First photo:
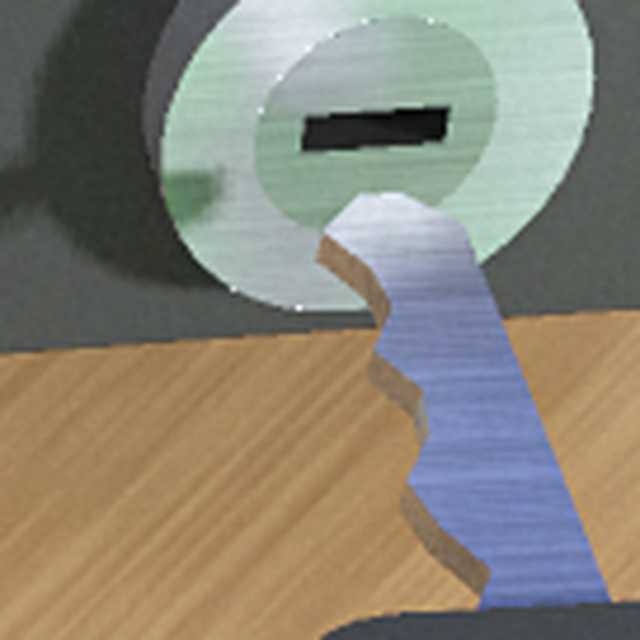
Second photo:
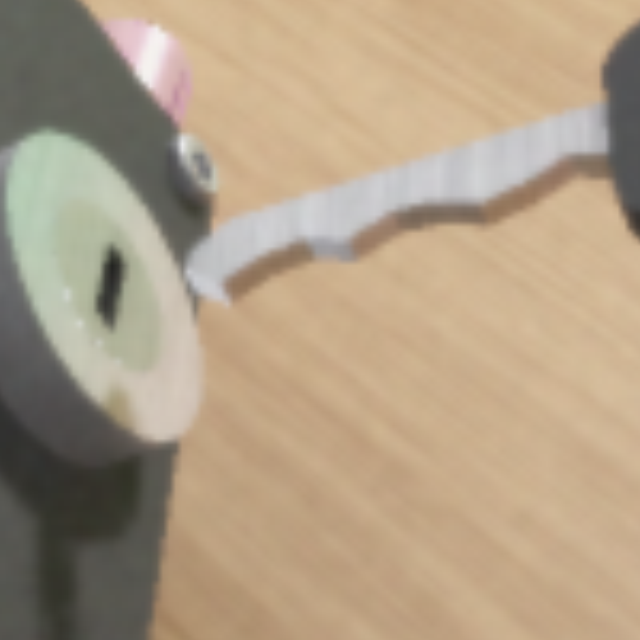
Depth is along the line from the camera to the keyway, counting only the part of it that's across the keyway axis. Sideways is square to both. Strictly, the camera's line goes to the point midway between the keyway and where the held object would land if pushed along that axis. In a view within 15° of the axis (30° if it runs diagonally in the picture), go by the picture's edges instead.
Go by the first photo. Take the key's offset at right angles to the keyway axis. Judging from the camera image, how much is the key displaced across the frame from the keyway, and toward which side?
1.8 mm toward the left
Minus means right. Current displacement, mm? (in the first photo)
1.8 mm
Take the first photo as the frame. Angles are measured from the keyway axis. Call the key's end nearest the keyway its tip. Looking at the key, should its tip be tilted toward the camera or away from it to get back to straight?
away
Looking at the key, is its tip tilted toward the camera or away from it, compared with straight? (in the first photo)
toward
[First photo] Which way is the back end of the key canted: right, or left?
It's canted left.
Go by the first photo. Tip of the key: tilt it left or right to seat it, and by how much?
Left by 3°
